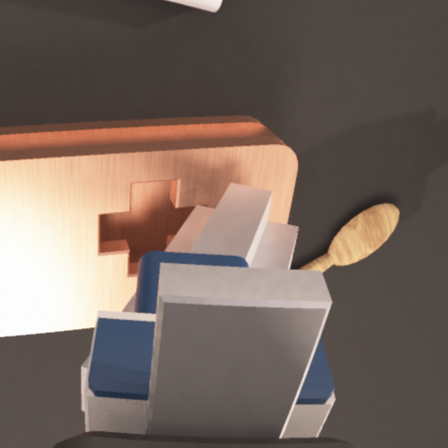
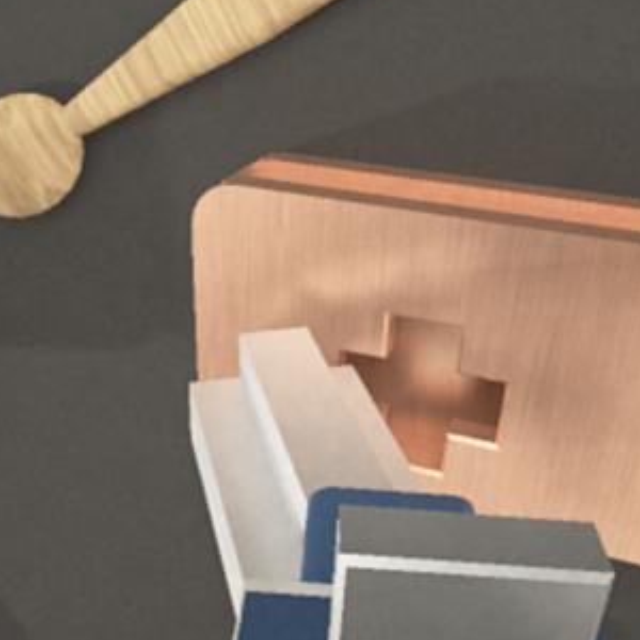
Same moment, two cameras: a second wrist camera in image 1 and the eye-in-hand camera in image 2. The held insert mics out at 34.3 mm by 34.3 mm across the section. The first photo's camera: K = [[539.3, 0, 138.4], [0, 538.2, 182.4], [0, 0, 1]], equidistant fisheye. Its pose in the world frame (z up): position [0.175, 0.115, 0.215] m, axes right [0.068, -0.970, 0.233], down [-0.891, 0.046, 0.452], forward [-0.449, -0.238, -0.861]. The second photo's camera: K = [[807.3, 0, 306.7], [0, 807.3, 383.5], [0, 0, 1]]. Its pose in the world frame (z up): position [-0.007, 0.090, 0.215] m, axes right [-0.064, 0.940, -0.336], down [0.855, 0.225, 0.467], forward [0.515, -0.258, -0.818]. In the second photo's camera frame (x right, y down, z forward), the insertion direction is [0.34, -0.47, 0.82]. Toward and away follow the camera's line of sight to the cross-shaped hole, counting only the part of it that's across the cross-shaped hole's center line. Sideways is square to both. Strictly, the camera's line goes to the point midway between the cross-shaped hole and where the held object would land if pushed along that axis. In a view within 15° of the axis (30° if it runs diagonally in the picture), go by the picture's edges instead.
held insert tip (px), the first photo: [244, 234]
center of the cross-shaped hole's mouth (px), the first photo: [152, 230]
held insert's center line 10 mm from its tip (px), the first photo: [237, 248]
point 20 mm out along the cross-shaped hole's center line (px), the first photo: [169, 265]
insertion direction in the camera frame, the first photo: [-0.23, -0.45, 0.86]
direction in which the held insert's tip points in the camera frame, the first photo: [0.37, -0.36, 0.86]
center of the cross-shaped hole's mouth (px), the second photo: [415, 398]
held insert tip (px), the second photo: [271, 401]
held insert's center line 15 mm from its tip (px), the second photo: [289, 444]
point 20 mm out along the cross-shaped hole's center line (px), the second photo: [391, 448]
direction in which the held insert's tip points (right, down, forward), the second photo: [-0.26, -0.55, 0.79]
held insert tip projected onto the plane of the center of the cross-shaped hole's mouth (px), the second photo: [289, 378]
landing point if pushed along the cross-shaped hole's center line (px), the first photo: [232, 218]
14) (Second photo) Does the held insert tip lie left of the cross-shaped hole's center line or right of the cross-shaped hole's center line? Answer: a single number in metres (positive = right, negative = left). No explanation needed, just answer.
-0.025
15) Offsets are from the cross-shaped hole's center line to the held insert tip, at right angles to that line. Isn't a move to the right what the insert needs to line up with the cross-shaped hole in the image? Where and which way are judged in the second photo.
Yes
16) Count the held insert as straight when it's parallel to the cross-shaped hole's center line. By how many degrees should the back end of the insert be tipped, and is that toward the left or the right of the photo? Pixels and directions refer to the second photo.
33°, toward the left.
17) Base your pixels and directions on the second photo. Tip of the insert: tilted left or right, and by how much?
Left by 33°
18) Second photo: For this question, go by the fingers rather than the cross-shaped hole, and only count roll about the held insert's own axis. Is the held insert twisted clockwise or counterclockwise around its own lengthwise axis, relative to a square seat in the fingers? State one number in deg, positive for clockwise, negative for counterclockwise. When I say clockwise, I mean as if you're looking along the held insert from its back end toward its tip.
-1
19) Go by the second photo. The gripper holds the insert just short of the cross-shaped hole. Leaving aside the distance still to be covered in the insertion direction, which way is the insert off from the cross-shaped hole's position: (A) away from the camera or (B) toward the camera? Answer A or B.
A
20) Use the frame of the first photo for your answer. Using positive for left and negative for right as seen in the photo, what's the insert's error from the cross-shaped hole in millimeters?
-25 mm
